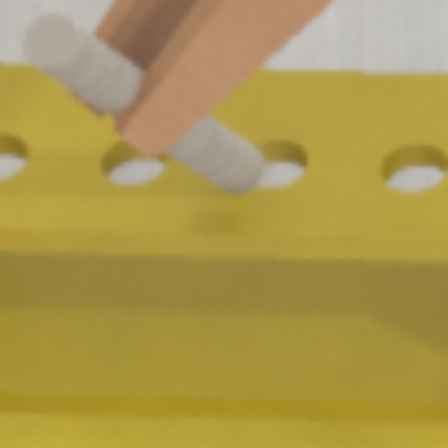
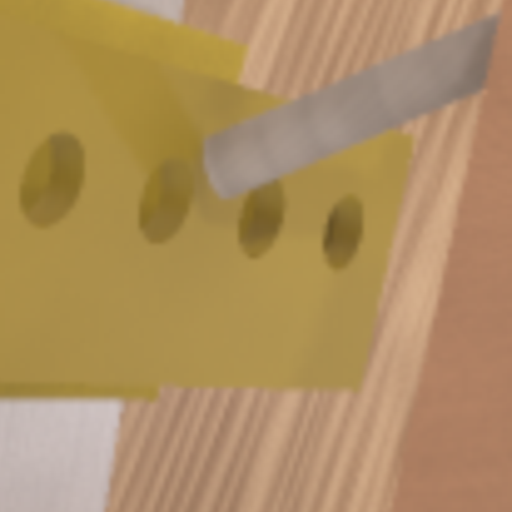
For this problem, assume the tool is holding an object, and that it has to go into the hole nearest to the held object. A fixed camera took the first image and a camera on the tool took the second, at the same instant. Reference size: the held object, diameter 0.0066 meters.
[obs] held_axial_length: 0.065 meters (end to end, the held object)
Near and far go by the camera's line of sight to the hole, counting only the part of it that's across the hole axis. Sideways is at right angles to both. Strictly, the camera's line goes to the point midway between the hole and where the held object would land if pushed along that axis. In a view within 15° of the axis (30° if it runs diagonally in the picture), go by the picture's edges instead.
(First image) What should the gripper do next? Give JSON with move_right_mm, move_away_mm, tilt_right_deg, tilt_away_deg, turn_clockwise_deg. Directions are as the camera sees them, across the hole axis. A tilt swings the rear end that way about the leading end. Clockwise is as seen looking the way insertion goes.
{"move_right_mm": 4.3, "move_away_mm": 2.9, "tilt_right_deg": 17, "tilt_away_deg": 28, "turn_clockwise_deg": 0}
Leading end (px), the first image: (240, 169)
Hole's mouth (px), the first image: (274, 163)
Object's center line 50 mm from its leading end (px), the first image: (97, 73)
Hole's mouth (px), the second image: (166, 199)
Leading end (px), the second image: (218, 167)
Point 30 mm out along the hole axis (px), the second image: (416, 255)
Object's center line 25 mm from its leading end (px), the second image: (434, 75)
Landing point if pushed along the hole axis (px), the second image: (195, 163)
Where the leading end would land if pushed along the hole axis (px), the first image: (243, 185)
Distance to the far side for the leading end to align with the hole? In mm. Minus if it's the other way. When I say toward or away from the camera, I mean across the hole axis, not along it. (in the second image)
-3.2
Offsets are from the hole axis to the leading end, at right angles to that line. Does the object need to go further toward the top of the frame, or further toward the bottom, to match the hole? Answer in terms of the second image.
Further toward the bottom
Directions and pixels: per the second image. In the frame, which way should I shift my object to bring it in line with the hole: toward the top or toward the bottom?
bottom
